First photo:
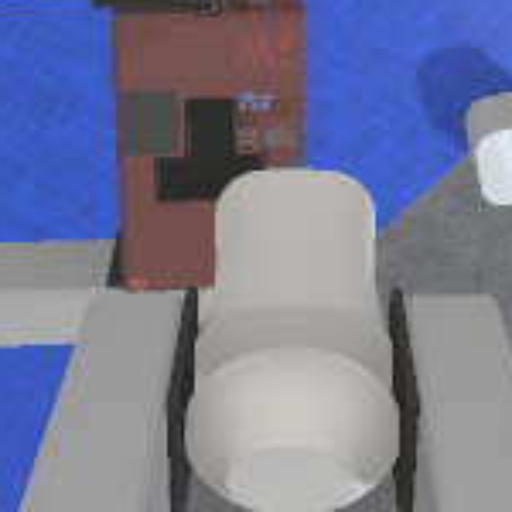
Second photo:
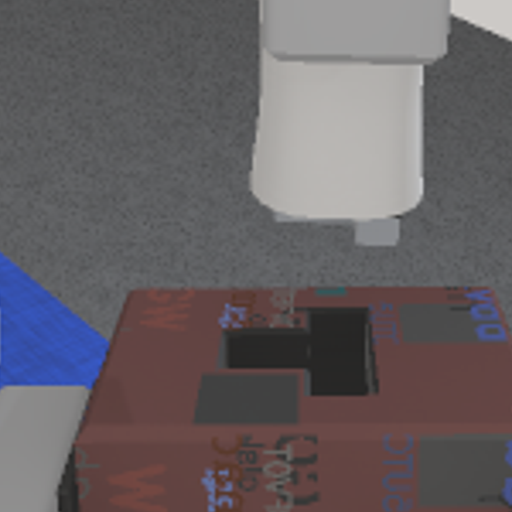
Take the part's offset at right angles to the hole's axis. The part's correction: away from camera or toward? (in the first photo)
Toward the camera.
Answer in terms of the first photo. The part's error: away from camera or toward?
Away from the camera.
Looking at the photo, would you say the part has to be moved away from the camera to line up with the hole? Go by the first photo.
No
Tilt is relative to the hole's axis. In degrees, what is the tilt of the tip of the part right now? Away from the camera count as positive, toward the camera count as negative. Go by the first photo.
-2°
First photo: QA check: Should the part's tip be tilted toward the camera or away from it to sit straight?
The tip should be tilted 2° away from the camera.
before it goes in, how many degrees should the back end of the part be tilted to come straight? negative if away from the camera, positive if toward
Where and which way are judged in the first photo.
+2°
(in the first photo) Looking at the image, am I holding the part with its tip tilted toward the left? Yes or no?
No
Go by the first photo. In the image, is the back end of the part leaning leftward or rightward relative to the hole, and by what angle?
Leftward, 6°
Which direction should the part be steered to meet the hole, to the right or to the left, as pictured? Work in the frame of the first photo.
It should be steered to the left.
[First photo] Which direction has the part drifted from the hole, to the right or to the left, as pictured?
It has drifted to the right.
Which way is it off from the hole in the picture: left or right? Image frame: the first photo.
Right
